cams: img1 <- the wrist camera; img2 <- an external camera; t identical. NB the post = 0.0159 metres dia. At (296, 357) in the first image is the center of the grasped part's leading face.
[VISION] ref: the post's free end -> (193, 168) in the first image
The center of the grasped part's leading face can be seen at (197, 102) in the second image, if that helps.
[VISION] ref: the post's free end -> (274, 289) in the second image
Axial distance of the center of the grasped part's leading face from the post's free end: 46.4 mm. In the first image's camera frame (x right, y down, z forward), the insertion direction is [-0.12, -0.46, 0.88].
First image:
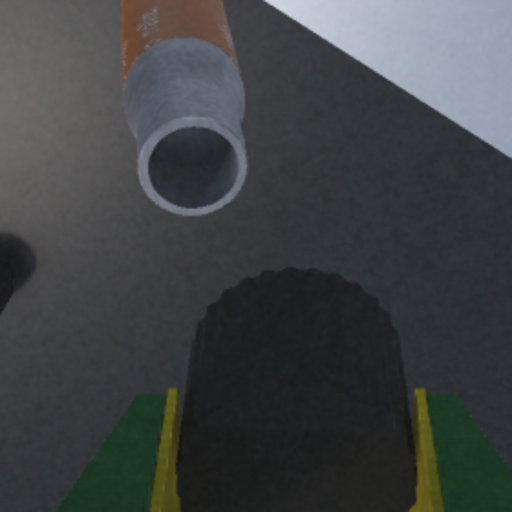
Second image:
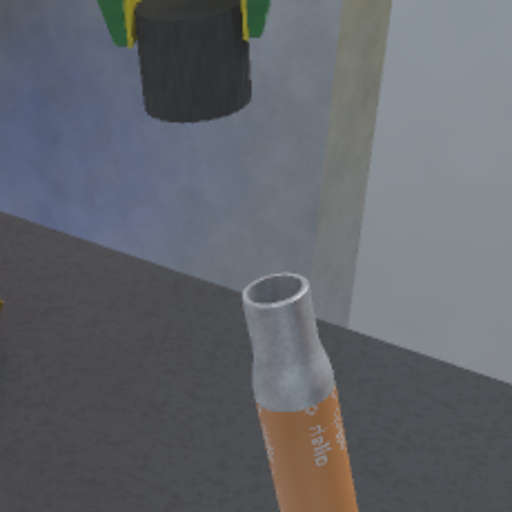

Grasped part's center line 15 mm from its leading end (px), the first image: (296, 444)
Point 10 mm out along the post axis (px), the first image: (197, 199)
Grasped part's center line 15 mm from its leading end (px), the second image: (192, 31)
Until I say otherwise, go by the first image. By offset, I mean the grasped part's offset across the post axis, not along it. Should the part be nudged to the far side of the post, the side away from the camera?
No
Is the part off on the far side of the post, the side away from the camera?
Yes
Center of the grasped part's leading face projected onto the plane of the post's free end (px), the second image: (239, 291)
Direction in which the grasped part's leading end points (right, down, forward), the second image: [0.12, 0.77, 0.62]
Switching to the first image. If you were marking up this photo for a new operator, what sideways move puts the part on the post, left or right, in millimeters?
Left, 8.3 mm
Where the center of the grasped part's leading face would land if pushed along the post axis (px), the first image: (253, 173)
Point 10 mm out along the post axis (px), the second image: (266, 251)
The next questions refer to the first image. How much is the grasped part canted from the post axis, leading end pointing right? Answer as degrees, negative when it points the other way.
8
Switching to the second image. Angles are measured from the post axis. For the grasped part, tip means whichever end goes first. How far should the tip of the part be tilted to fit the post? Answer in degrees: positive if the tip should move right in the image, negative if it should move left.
+7°
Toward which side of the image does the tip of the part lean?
Left
